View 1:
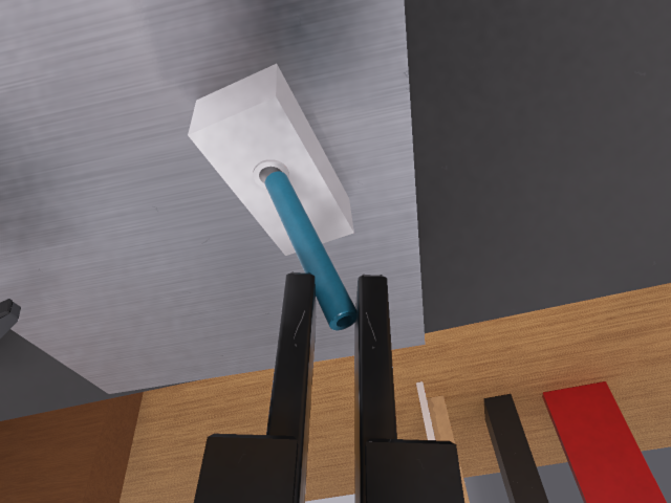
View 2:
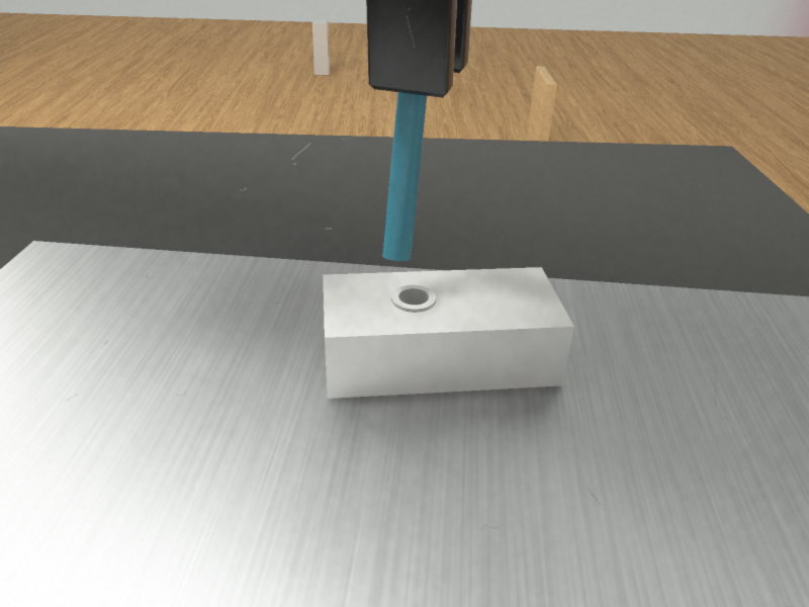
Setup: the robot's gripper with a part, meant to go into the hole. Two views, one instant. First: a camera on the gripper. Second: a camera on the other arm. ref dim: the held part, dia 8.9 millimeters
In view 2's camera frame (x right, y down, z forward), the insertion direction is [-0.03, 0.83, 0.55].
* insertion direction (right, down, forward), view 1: [-0.08, -0.76, 0.65]
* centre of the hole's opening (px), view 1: (271, 176)
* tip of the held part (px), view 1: (276, 181)
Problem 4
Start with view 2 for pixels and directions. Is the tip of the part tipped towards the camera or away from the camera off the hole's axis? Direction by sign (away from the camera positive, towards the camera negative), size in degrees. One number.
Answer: -17
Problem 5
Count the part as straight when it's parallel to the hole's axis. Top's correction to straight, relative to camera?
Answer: 17° toward the camera.
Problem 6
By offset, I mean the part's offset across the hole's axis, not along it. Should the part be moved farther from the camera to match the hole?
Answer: No
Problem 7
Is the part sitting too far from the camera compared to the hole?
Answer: Yes
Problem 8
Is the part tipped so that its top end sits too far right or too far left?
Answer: right
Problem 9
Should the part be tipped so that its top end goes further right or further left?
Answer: left
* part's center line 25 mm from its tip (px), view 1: (298, 226)
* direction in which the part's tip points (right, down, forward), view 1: [-0.37, -0.70, 0.61]
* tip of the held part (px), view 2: (396, 257)
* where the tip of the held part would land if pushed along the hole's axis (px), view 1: (276, 161)
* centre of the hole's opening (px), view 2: (413, 296)
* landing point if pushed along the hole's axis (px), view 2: (395, 288)
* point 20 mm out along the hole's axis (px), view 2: (416, 241)
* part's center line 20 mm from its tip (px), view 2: (402, 194)
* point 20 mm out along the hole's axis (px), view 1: (270, 211)
